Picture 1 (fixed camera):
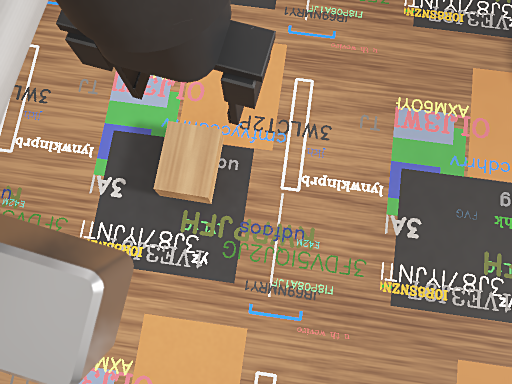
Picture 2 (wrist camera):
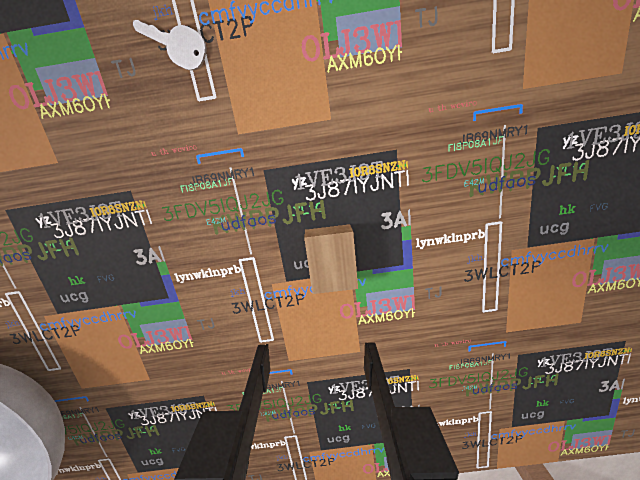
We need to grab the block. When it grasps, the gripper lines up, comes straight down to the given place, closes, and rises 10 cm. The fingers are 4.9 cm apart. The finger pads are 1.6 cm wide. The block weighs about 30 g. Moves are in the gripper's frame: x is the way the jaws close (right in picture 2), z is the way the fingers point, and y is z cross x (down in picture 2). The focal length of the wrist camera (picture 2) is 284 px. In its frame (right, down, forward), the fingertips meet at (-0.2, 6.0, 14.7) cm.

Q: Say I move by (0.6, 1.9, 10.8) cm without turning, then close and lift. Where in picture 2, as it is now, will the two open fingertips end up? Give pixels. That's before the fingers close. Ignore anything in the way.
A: (295, 289) and (350, 288)

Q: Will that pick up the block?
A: No

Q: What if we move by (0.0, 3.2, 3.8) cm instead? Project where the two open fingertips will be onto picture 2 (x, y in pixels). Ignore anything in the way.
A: (281, 356) and (353, 354)

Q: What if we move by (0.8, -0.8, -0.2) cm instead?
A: (284, 347) and (381, 345)

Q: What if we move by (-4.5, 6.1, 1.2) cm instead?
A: (207, 424) and (286, 422)

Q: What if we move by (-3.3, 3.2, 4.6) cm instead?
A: (236, 350) and (305, 348)

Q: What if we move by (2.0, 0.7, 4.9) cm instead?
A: (310, 315) and (381, 313)

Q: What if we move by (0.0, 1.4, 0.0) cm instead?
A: (271, 379) and (363, 377)

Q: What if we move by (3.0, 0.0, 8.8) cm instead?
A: (323, 279) and (383, 278)

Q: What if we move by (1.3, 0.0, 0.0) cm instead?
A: (294, 356) and (388, 354)
